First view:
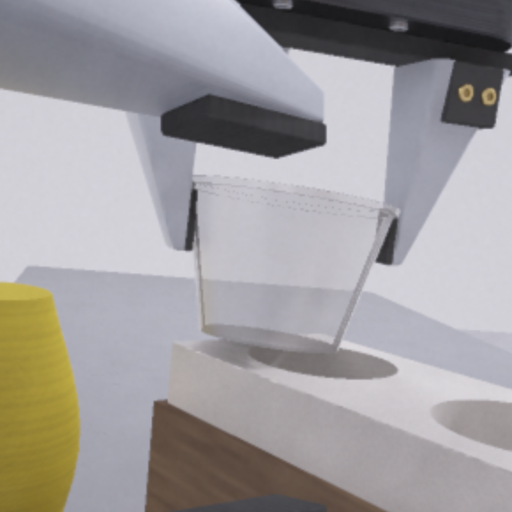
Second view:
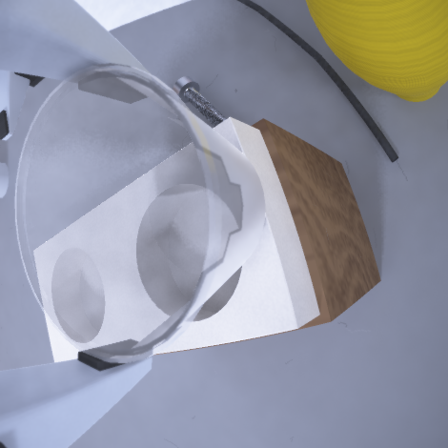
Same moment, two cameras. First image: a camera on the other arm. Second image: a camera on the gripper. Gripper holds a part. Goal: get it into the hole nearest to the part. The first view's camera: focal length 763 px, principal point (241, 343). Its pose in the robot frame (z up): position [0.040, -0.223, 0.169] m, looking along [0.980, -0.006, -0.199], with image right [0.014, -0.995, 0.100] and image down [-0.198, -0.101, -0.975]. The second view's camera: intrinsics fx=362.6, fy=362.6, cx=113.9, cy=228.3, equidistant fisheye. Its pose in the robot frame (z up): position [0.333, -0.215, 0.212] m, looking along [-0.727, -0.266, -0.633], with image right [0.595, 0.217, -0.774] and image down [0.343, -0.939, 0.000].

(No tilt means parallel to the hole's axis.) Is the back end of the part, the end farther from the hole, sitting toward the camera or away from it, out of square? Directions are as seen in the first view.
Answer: Away from it
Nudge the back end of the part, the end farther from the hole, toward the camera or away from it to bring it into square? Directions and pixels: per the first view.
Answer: Toward the camera
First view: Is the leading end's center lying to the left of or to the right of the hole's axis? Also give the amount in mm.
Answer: left, 17.0 mm
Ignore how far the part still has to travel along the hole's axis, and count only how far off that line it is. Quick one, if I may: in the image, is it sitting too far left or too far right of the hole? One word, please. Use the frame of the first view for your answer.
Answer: left
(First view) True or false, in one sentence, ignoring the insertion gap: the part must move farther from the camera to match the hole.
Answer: False, it must not move farther from the camera.
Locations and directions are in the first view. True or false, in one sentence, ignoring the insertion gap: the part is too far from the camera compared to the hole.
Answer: True, it is too far from the camera.
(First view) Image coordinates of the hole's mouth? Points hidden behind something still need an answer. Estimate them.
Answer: (322, 359)
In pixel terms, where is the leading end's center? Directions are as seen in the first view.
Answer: (268, 339)
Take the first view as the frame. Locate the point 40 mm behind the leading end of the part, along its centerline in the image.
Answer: (289, 207)
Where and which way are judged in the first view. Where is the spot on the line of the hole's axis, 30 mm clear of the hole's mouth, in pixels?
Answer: (334, 260)
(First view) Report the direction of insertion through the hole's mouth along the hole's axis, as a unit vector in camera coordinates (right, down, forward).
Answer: [-0.10, 0.98, 0.20]
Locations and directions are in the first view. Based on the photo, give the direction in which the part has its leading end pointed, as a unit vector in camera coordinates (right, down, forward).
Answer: [-0.15, 0.98, 0.12]
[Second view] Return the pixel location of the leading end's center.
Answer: (200, 208)
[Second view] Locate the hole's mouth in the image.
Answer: (183, 253)
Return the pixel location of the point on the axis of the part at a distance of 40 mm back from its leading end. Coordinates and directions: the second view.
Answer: (97, 214)
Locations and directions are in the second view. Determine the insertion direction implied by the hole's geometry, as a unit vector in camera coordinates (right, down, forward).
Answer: [0.77, 0.00, 0.63]
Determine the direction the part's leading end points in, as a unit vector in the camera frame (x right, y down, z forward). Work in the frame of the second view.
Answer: [0.74, -0.08, 0.67]
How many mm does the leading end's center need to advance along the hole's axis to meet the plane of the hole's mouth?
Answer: 3.7 mm
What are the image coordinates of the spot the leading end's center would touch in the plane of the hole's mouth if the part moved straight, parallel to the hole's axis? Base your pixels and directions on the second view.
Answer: (207, 208)
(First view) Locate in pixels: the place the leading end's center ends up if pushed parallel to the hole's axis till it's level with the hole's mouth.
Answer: (266, 351)
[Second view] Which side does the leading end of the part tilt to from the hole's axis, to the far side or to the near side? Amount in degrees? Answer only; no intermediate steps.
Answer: far side, 3.1°
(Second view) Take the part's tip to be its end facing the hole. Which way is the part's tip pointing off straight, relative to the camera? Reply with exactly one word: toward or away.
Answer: away
